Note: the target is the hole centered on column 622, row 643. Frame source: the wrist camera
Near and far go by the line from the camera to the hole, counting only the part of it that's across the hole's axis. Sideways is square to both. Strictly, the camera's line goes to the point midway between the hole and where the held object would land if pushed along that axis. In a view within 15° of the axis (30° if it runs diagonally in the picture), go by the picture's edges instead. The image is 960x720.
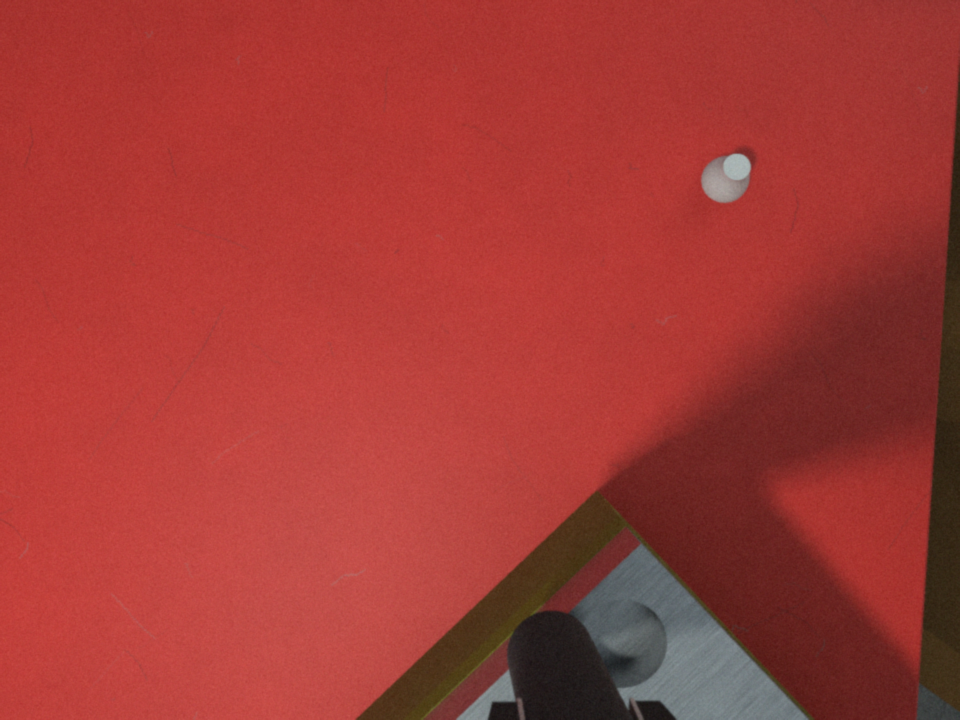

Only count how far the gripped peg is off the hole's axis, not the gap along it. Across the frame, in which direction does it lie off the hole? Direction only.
left
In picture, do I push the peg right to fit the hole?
Yes
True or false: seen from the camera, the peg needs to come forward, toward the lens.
False
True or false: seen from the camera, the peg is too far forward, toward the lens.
True
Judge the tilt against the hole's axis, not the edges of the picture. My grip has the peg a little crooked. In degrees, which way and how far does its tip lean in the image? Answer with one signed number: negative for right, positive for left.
2°
